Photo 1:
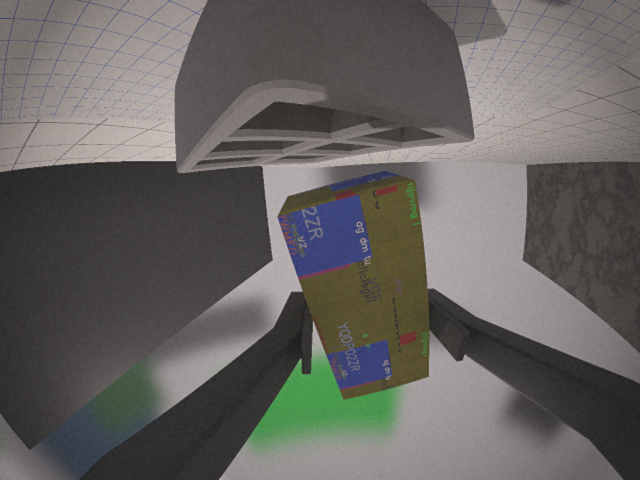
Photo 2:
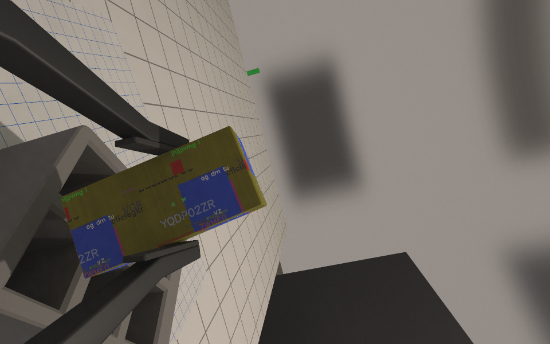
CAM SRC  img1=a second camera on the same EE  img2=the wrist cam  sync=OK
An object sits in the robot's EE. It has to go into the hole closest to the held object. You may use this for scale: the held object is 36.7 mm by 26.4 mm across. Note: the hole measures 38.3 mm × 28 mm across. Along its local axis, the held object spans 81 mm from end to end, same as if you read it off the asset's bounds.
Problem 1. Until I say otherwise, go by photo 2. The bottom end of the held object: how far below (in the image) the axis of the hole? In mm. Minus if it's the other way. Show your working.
Tip at [91, 235], hole at [57, 257]
Gap along the axis ≈ 19.4 mm
Pushed straight in, it lands at [56, 243]
Its miss has a component of 14.4 px up in the image
Scale that way ≈ 2.12 px/mm
Offset = 14.4 / 2.12 = 6.8 mm
=> -6.8

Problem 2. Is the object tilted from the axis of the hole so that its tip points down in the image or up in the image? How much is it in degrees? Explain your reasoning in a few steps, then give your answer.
Tip at [91, 235]
50 mm back along its center line: [190, 193]
If it were straight, that would be at [189, 213]
The difference has a component of 19.7 px up in the image
At about 2.2 px/mm, that's 19.7 / 2.2 = 9.0 mm
Its tail end leans asin(9.0 / 50) = 10° that way, so its tip points down in the image
=> Down, 10°

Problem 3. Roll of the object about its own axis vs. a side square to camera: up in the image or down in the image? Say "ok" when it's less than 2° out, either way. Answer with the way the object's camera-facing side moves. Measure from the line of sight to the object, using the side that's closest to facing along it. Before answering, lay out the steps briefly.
Across its tip, its midline runs from [80, 200] to [103, 271]
Square to the camera, that would run from [75, 200] to [107, 269]
So it's rolled about 11° up in the image
=> Up

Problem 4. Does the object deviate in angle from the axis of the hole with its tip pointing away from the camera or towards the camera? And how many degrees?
Towards, 8°

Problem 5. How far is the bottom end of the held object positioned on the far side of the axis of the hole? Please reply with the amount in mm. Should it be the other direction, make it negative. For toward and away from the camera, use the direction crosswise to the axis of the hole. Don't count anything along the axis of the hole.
0.6

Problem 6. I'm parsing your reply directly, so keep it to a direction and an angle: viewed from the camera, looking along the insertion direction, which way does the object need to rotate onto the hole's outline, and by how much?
clockwise 37°
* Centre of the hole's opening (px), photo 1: [312, 125]
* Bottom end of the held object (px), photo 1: [340, 187]
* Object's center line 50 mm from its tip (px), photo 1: [370, 318]
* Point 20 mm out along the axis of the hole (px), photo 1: [318, 191]
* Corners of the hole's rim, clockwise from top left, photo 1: [235, 135], [278, 105], [390, 123], [331, 137]
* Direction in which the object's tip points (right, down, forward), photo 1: [-0.26, -0.90, -0.34]
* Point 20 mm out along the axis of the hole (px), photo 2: [94, 249]
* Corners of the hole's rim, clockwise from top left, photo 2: [52, 208], [93, 237], [62, 309], [8, 285]
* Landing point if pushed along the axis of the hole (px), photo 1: [335, 124]
